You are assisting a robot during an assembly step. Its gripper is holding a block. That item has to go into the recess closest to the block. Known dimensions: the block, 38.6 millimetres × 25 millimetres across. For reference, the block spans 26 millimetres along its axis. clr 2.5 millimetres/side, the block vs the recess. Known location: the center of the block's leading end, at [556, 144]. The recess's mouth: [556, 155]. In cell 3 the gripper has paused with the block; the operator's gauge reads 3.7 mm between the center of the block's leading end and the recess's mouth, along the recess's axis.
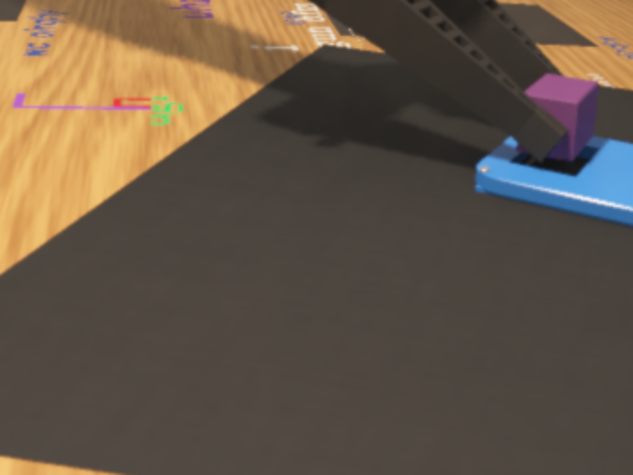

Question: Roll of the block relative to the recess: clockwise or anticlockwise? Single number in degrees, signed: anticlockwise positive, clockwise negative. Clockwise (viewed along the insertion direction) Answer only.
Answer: 1
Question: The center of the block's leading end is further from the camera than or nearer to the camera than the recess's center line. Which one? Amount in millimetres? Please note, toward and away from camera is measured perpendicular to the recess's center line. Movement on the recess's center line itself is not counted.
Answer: Can't tell exactly from this view: probably between 1.0 mm further and 11.0 mm further. I'd look again from closer, or from another side.
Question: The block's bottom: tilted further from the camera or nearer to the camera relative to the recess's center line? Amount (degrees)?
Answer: 0°
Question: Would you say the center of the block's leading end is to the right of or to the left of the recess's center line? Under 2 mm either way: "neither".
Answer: neither
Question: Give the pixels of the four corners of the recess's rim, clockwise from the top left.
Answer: [508, 162], [538, 135], [600, 148], [576, 177]
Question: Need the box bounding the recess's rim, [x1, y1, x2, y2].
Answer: [508, 135, 600, 177]
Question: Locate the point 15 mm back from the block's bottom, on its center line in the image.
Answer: [559, 112]
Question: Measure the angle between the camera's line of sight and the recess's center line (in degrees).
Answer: 71
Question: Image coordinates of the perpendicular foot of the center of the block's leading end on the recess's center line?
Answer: [557, 147]
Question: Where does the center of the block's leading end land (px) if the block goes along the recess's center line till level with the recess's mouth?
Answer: [555, 152]
